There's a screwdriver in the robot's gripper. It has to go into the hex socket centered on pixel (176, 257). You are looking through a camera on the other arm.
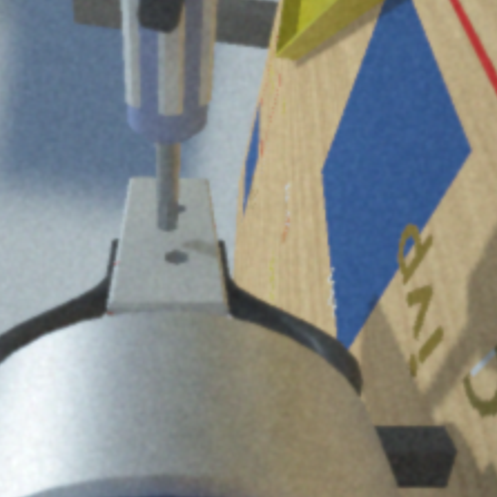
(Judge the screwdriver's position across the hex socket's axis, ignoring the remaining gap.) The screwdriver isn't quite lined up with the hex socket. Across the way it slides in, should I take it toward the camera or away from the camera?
toward
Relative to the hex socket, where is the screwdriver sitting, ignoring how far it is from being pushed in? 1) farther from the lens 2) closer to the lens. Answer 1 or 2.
1
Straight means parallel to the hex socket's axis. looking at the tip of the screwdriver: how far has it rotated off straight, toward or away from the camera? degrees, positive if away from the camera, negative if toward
+13°
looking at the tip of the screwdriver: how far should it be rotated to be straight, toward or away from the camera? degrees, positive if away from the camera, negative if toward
-13°
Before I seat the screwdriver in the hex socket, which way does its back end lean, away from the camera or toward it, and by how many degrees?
Toward the camera, by 13 degrees.
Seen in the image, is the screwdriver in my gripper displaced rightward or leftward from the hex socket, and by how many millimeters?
Leftward, 2.4 mm
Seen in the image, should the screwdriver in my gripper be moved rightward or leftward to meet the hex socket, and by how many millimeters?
Rightward, 2.4 mm
